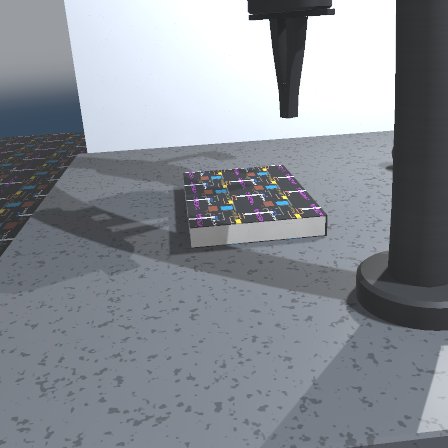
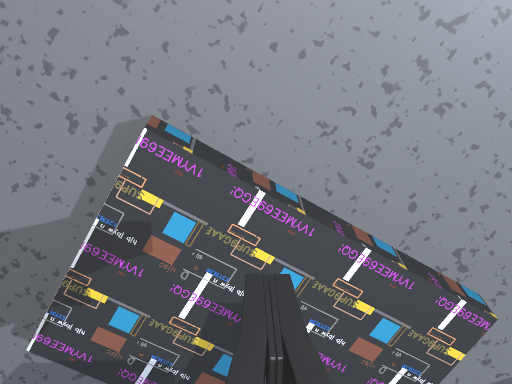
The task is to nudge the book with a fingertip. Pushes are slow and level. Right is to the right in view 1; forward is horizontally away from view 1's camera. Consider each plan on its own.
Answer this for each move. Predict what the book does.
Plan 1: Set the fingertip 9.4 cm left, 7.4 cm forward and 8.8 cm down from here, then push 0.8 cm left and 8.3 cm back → It slides, and turns counterclockwise by about 20° (seen from above).
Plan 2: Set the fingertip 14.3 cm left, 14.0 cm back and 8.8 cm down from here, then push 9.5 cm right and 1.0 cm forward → It slides, and turns counterclockwise by about 30° (seen from above).
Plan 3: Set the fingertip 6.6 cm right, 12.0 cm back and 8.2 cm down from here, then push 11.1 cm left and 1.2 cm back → It slides, and turns clockwise by about 30° (seen from above).
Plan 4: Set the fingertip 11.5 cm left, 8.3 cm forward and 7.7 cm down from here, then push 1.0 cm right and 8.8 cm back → It slides, and turns counterclockwise by about 15° (seen from above).
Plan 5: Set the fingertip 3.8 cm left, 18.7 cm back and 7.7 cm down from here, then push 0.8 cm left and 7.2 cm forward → It slides along with almost no turn.
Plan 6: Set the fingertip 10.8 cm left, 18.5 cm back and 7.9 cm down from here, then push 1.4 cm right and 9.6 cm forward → It slides, and turns clockwise by about 10° (seen from above).
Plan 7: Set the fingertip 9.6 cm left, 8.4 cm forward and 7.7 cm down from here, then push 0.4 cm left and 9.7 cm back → It slides, and turns counterclockwise by about 20° (seen from above).
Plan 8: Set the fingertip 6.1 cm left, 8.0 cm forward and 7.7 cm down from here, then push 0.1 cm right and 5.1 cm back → It slides along with almost no turn.
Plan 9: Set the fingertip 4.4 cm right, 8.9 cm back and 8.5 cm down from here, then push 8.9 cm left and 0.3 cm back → It slides, and turns clockwise by about 25° (seen from above).
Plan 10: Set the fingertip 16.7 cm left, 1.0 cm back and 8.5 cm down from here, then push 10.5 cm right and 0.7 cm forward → It slides, and turns clockwise by about 25° (seen from above).
